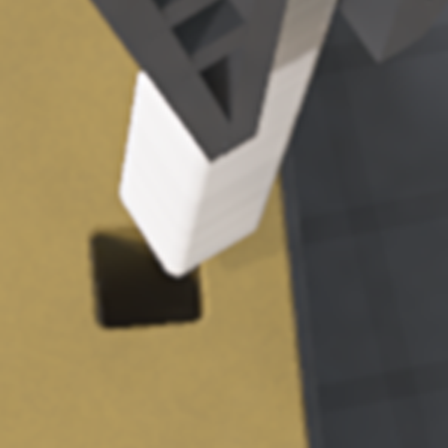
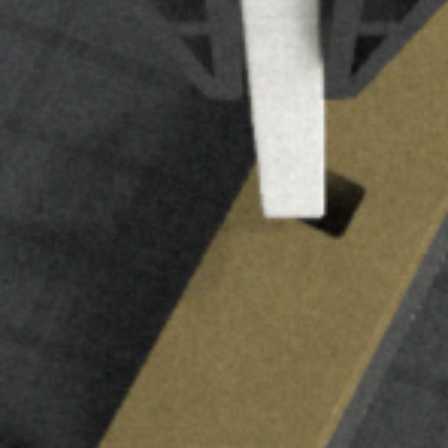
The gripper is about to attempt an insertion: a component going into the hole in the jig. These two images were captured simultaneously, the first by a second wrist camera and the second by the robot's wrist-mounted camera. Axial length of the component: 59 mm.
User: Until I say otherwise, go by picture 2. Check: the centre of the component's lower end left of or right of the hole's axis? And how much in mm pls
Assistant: left, 4.8 mm

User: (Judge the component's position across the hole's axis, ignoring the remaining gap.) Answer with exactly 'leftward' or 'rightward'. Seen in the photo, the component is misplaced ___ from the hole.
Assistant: leftward

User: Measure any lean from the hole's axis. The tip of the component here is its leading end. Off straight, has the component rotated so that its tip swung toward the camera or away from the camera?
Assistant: Toward the camera

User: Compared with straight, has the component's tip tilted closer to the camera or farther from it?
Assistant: Closer to the camera.

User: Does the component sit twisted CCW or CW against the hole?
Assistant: It sits twisted 28° CCW.

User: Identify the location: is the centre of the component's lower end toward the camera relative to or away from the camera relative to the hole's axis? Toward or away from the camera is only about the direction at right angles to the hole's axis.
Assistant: toward

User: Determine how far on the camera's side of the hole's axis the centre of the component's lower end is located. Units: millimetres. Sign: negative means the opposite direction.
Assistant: 1.2
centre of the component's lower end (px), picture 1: (190, 207)
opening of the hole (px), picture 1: (147, 274)
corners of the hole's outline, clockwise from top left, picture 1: (89, 228), (196, 219), (206, 321), (98, 330)
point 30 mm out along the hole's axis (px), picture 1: (135, 135)
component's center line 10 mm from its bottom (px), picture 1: (200, 168)
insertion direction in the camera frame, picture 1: [0.00, 0.21, 0.98]
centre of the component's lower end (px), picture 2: (293, 188)
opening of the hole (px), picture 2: (325, 200)
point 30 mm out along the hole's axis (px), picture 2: (334, 121)
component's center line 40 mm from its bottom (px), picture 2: (284, 39)
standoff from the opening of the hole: 7.1 mm
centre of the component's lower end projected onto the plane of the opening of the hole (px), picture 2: (292, 205)
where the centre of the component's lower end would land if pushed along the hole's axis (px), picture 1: (191, 238)
